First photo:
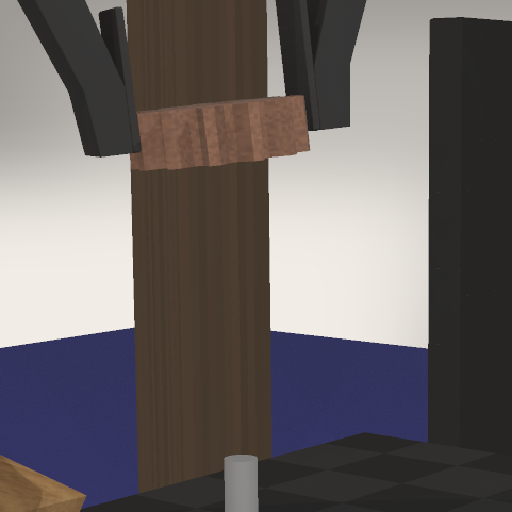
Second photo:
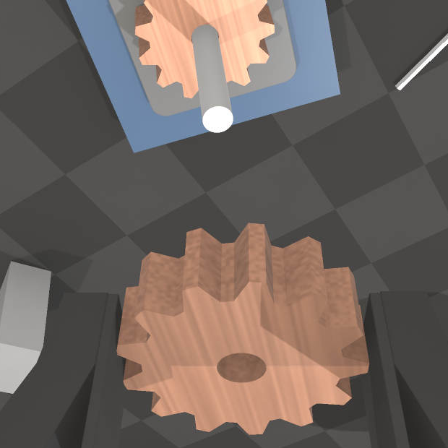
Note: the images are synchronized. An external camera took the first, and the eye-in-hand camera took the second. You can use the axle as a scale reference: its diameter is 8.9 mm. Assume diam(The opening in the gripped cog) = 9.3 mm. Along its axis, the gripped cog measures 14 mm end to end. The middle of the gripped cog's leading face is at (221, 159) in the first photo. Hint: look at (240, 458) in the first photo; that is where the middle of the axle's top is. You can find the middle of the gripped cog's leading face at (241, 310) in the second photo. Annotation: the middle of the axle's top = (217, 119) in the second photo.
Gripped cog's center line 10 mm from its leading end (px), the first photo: (216, 121)
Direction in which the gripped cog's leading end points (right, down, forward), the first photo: [0.10, 0.98, 0.19]
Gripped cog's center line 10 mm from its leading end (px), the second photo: (241, 349)
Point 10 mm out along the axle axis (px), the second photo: (221, 139)
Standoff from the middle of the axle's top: 79.2 mm
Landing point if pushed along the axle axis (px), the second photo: (210, 99)
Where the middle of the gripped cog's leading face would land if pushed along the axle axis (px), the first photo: (226, 453)

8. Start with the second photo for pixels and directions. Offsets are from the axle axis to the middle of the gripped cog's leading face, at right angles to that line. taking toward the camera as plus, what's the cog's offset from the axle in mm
+7.0 mm

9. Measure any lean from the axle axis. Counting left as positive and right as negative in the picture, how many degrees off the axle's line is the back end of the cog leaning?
6°

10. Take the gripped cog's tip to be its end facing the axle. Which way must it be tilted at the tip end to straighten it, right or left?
left
